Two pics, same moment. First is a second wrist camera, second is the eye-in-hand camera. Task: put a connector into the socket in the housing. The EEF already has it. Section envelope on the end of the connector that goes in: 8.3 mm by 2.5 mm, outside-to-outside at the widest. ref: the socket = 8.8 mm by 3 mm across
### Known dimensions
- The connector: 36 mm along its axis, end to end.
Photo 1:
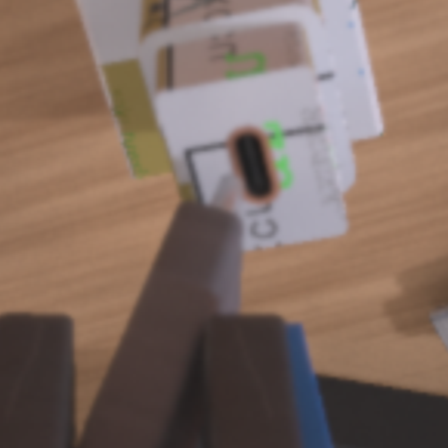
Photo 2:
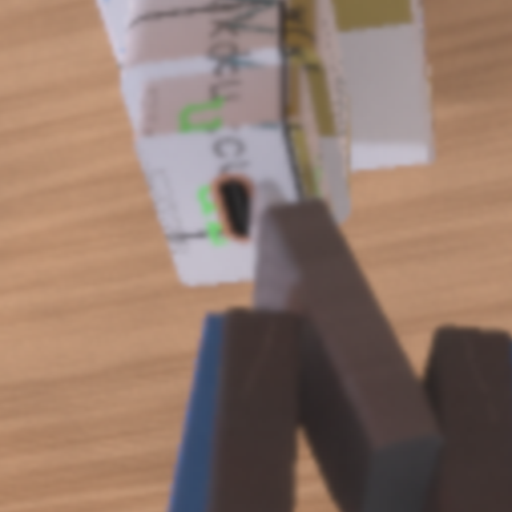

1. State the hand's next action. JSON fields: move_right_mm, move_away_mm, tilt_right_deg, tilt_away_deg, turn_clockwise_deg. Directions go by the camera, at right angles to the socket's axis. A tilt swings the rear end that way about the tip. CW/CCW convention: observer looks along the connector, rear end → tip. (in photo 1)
{"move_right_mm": 2.6, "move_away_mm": -2.4, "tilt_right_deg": 19, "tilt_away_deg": -5, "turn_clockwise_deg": -15}
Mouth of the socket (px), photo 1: (253, 165)
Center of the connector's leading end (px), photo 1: (231, 201)
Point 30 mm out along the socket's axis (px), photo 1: (276, 428)
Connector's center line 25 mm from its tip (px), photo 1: (146, 427)
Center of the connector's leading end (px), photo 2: (263, 210)
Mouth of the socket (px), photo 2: (238, 208)
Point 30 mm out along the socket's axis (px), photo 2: (227, 462)
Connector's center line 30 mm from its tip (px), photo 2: (372, 439)
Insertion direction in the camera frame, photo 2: [0.02, -0.80, 0.60]
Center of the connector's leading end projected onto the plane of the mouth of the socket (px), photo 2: (263, 192)
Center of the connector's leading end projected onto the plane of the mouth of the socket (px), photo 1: (230, 185)
